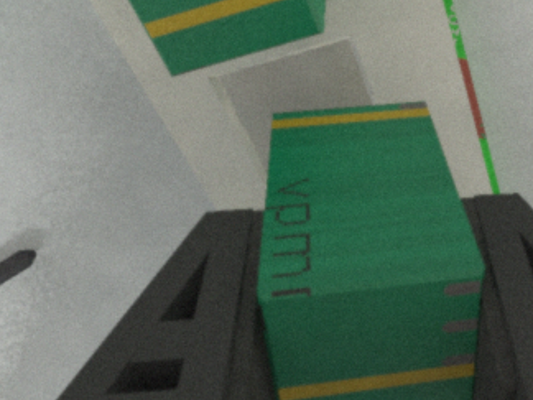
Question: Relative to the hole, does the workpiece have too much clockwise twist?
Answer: Yes.
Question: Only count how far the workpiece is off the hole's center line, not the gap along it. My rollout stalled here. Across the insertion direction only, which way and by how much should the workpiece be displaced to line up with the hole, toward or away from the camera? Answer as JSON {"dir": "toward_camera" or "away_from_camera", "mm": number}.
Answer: {"dir": "away_from_camera", "mm": 1}
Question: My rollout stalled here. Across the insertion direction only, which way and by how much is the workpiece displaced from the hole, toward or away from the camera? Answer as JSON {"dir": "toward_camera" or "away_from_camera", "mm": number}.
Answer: {"dir": "toward_camera", "mm": 1}
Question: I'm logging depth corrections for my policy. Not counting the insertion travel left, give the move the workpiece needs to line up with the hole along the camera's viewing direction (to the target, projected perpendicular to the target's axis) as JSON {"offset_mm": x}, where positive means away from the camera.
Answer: {"offset_mm": 1}
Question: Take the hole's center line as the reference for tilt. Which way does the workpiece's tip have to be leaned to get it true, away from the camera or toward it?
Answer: Toward
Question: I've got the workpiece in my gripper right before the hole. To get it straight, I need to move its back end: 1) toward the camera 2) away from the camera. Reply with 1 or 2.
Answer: 2
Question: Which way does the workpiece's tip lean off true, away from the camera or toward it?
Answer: Away
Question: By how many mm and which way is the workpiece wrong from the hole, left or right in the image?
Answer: 7 mm right
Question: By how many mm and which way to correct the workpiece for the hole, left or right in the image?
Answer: 7 mm left
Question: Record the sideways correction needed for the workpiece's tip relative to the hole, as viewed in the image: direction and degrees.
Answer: Right, 3°
